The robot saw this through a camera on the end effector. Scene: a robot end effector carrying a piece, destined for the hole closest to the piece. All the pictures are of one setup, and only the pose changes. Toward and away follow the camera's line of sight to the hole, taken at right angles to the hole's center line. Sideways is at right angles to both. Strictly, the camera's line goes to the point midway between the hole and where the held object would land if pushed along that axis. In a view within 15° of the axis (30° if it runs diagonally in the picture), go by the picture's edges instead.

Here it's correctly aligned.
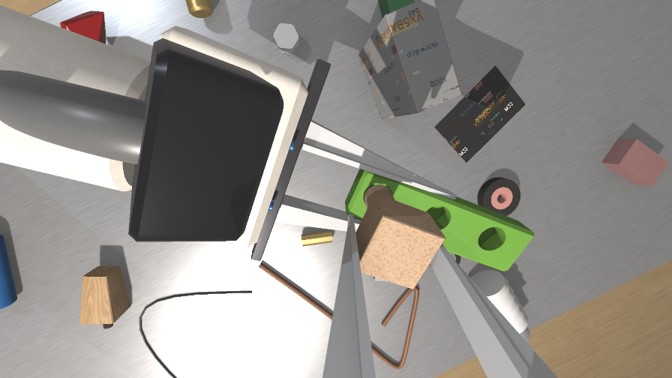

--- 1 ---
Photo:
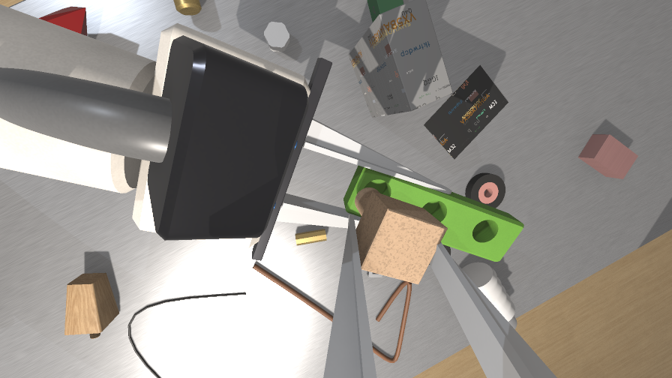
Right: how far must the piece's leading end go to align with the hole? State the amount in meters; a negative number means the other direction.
0.0065

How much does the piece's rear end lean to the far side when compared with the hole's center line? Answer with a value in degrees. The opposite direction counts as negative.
-2

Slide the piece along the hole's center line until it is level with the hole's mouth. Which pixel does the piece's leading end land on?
x=366, y=197
